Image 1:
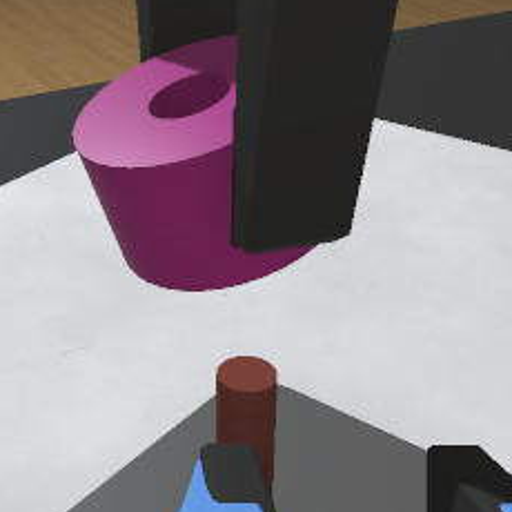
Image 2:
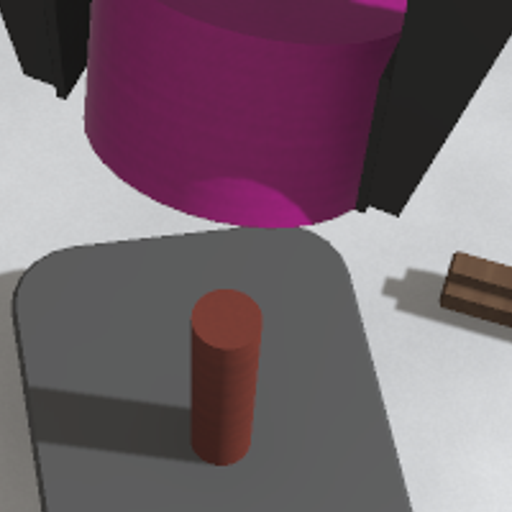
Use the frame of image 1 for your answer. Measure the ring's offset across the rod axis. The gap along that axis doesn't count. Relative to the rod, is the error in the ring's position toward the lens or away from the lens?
Toward the lens

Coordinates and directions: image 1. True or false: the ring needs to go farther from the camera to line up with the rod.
True

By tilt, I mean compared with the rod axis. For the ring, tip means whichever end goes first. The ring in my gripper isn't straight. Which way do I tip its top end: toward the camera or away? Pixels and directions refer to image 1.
Away from the camera.

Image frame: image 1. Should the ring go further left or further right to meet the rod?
right

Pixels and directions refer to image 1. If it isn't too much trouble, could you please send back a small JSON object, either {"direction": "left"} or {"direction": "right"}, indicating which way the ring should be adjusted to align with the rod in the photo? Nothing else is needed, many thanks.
{"direction": "right"}

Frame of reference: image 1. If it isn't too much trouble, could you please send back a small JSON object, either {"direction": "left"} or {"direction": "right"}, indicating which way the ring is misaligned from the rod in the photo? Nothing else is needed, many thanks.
{"direction": "left"}

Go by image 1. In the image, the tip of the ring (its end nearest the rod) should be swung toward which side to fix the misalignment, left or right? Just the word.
left

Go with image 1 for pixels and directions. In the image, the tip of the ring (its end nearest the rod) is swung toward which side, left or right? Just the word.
right

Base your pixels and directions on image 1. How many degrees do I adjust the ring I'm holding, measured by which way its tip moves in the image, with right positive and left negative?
-18°
